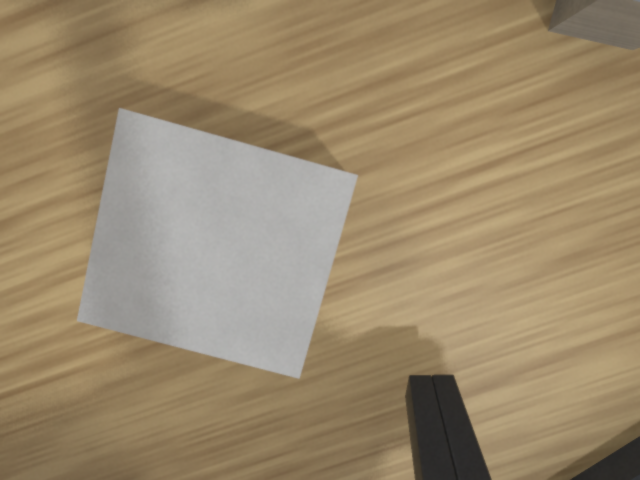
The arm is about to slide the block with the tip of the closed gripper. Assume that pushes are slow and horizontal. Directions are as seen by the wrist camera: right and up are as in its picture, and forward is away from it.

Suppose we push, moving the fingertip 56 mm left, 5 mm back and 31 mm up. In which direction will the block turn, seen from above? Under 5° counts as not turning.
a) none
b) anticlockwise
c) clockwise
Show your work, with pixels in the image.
The push goes from [428, 386] to [203, 265].
In the image, it goes mostly left.
The center of mass is at [228, 239].
The push's line passes below the center of mass.
Pushing left, below the center of mass, turns it clockwise.
Answer: c

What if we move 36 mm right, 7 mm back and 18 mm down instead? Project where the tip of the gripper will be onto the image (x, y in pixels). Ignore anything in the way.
[591, 472]

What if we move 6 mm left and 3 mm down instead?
[405, 396]
